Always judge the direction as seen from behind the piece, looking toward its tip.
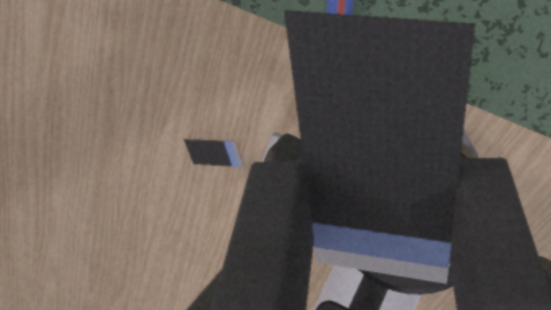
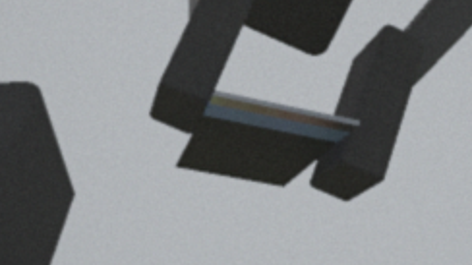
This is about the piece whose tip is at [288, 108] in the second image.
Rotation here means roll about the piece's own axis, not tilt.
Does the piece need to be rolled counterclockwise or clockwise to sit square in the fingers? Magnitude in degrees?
13° counterclockwise
